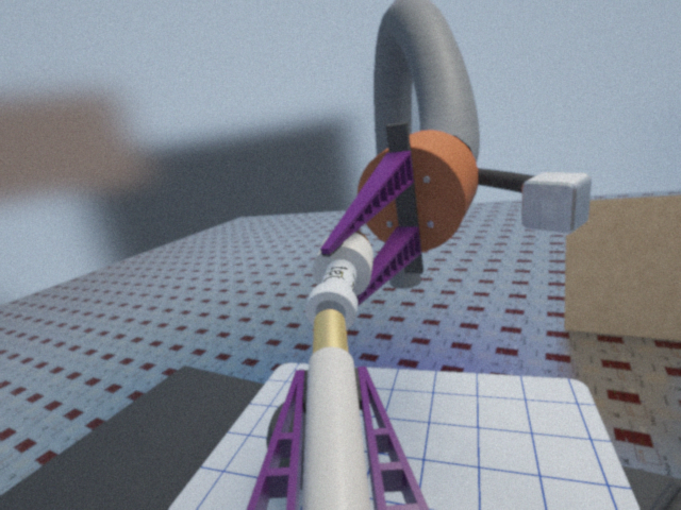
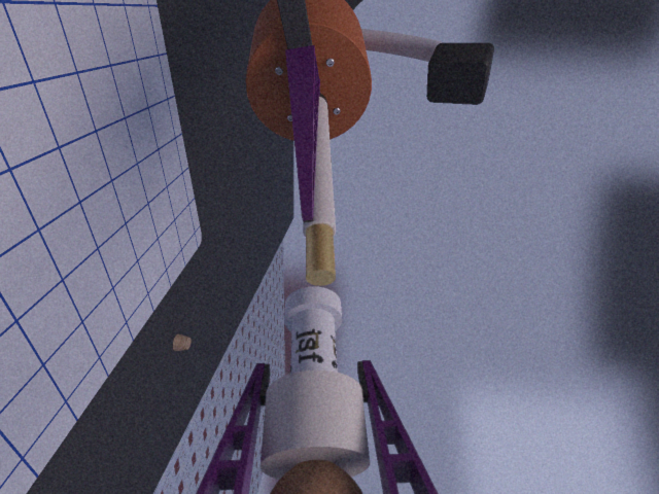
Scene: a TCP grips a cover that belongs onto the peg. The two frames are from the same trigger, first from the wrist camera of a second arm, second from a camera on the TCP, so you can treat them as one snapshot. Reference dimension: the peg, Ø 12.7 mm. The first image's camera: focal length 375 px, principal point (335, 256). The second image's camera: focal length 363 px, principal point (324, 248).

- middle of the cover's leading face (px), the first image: (330, 313)
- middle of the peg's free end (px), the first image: (329, 323)
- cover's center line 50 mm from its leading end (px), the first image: (344, 262)
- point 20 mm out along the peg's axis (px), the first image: (328, 297)
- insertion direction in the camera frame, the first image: [0.04, 0.41, -0.91]
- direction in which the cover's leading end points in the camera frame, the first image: [-0.14, 0.43, -0.89]
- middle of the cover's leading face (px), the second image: (313, 304)
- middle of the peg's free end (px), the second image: (320, 278)
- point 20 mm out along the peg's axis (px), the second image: (322, 321)
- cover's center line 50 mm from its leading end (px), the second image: (314, 436)
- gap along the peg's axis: 12 mm
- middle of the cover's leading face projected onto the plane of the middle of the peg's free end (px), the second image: (312, 278)
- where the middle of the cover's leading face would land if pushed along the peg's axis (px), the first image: (331, 330)
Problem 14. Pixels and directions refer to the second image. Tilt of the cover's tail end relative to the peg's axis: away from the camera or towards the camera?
towards
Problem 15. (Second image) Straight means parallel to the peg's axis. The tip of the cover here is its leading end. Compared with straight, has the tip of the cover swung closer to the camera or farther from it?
farther
